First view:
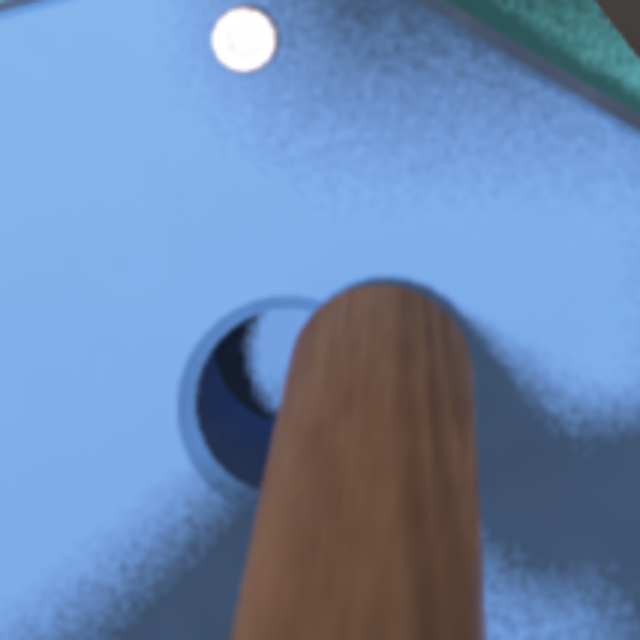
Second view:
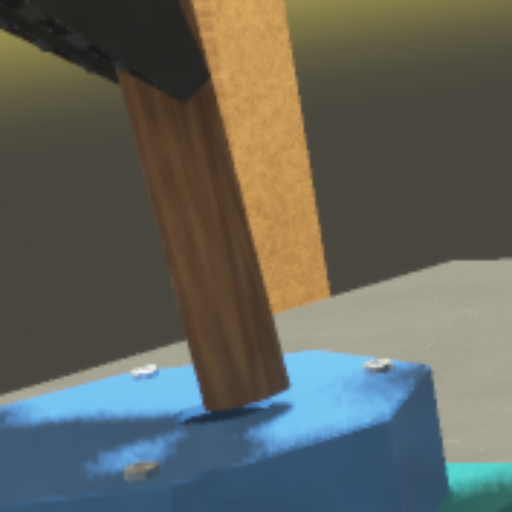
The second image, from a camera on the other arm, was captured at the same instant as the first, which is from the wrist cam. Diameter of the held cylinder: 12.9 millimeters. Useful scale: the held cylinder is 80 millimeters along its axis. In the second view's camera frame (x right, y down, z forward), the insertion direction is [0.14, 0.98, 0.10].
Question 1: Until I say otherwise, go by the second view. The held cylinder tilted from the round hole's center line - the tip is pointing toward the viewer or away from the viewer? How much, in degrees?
Toward, 1°

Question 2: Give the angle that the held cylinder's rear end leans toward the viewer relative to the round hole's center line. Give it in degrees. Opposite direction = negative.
-1

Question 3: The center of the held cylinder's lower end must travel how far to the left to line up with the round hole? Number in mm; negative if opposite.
4.2

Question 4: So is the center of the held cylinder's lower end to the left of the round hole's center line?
No

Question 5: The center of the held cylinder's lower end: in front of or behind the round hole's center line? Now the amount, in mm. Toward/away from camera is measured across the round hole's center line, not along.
In front, 5.9 mm

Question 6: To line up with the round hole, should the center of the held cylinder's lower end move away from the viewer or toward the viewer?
Away
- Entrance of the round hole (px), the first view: (286, 406)
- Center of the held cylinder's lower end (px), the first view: (380, 375)
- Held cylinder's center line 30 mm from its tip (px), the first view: (364, 575)
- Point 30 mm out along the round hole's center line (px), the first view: (266, 566)
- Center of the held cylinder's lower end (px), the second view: (247, 396)
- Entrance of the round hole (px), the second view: (220, 410)
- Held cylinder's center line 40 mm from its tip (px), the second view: (179, 133)
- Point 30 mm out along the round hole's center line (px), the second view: (188, 213)
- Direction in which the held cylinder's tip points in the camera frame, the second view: [0.23, 0.97, 0.10]
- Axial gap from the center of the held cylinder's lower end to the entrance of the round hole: 2.4 mm
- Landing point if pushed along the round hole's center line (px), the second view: (250, 412)
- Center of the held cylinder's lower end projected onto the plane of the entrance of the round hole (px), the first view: (380, 365)
